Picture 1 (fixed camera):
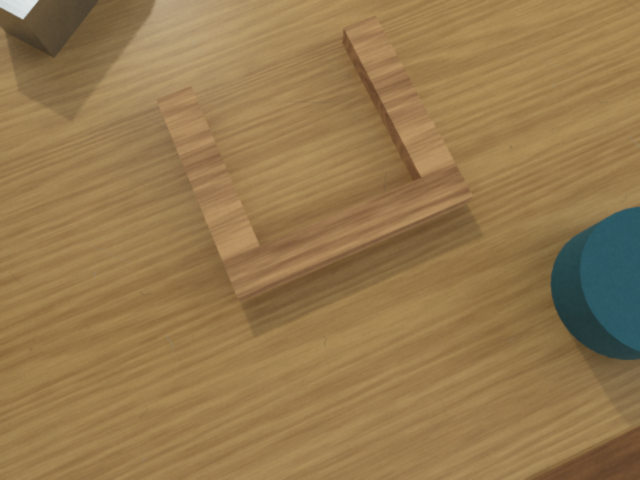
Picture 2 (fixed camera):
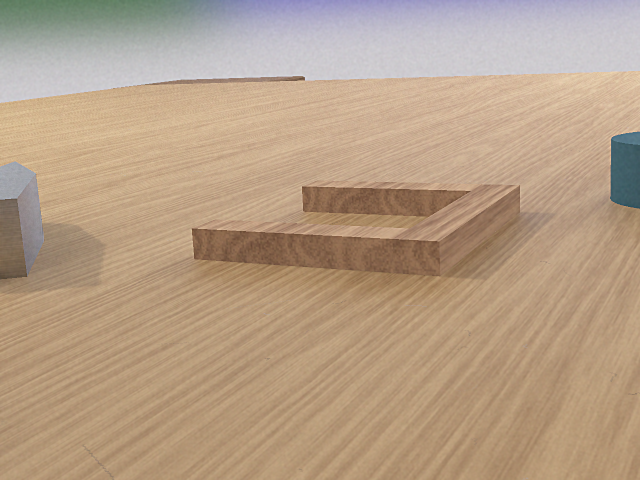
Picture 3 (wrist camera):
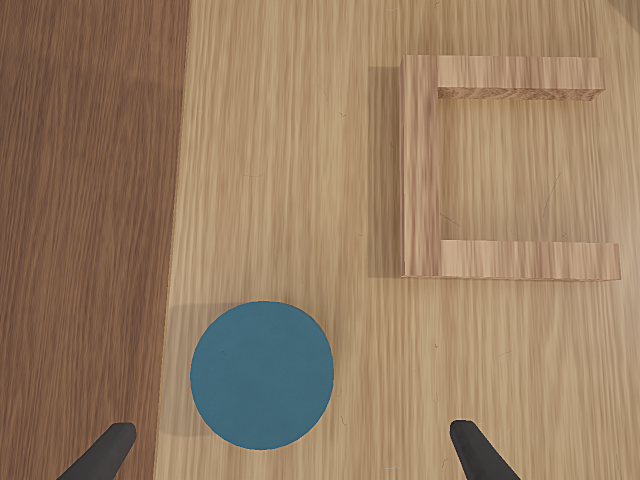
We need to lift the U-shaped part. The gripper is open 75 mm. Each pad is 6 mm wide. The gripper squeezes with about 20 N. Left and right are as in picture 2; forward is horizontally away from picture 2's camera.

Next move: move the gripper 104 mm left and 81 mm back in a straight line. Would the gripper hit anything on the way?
No.
